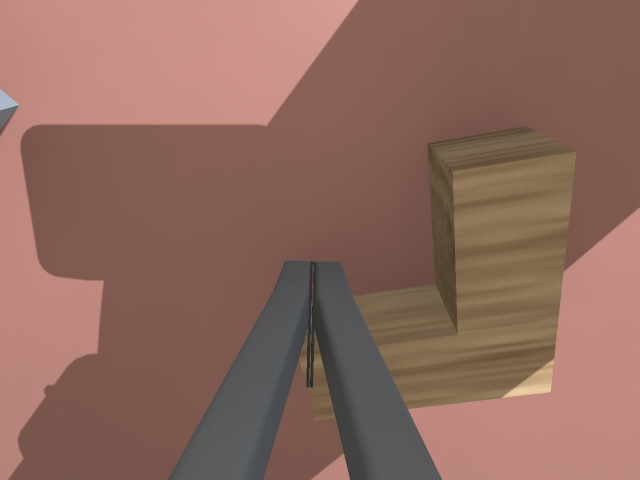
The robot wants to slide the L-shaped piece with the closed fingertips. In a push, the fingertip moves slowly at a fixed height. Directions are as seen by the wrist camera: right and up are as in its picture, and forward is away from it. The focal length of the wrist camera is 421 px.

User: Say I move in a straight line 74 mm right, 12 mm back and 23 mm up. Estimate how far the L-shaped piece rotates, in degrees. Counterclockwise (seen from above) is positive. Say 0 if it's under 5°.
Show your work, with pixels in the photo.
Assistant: The push goes from (312, 280) to (582, 199).
In the photo, it goes mostly right.
The center of mass is at (445, 303).
The push's line passes above the center of mass.
Pushing right, above the center of mass, turns it clockwise.
Answer: -45

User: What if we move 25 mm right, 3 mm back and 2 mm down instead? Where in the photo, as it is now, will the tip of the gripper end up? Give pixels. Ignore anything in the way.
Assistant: (397, 286)

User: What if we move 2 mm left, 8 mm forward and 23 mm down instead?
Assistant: (307, 349)

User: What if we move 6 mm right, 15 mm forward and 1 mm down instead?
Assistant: (330, 277)
